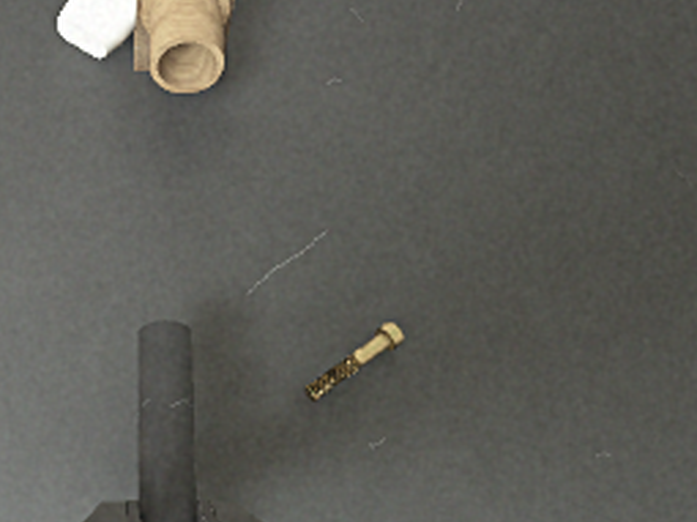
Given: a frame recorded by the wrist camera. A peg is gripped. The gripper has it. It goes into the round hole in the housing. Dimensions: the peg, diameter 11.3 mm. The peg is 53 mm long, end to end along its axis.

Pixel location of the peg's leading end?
[164, 334]
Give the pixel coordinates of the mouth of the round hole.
[187, 66]
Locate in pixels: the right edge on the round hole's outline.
[216, 64]
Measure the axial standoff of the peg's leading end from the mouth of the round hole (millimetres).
70.1
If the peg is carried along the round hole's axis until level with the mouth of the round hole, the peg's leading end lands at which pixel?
[158, 64]
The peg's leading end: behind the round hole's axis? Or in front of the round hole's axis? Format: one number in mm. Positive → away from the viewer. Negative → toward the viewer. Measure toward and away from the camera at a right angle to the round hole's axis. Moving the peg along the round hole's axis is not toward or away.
-1.0
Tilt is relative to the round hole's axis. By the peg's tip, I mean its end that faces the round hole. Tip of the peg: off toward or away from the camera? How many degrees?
Away, 3°
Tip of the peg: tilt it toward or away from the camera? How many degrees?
Toward, 3°
